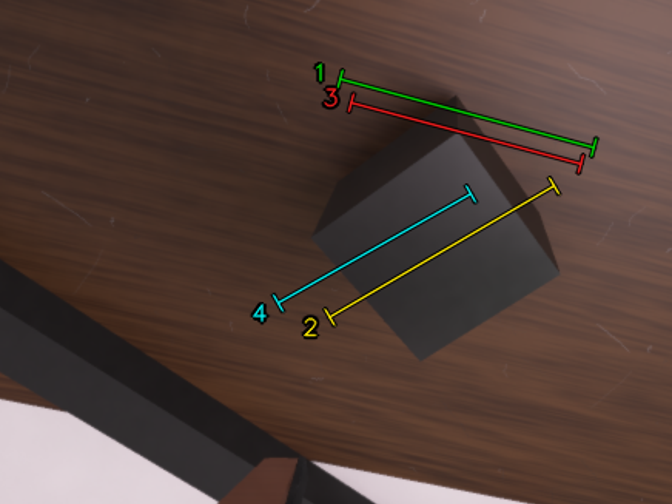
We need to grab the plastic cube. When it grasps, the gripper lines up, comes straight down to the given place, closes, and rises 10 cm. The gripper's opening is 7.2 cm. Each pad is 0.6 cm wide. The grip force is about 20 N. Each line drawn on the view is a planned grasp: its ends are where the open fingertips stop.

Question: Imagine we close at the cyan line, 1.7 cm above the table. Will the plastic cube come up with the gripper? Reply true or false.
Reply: false
